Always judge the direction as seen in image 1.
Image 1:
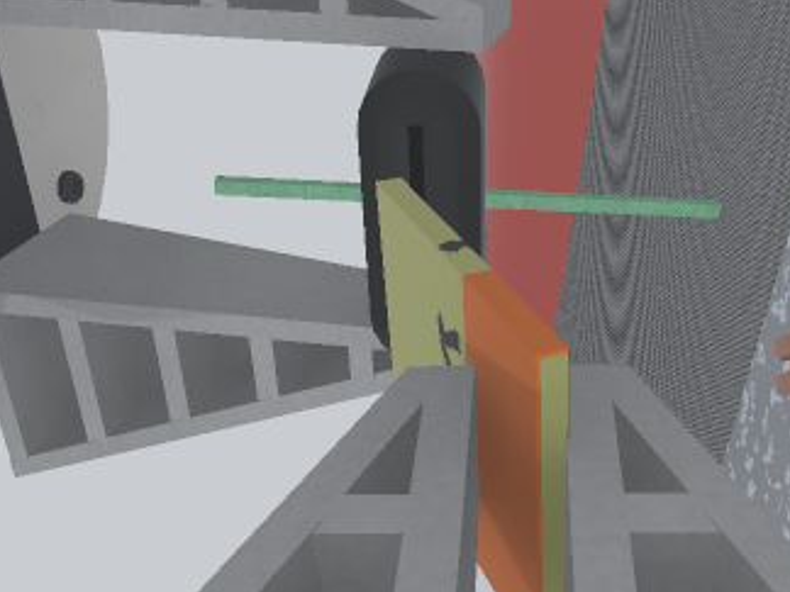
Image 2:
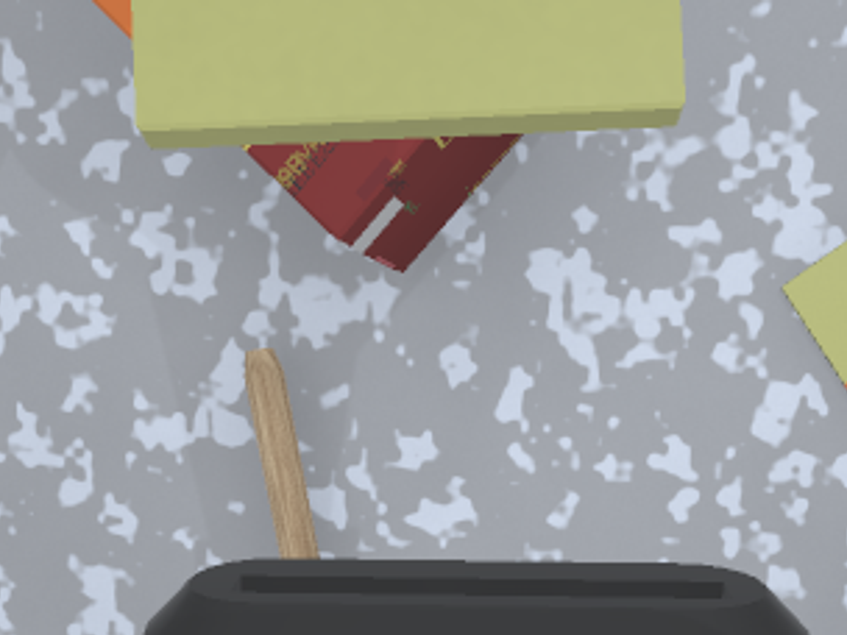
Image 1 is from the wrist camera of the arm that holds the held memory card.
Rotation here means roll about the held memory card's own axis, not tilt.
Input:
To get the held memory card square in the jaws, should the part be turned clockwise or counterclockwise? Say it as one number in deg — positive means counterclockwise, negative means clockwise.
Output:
-0.7
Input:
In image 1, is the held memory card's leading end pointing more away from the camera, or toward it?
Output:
away
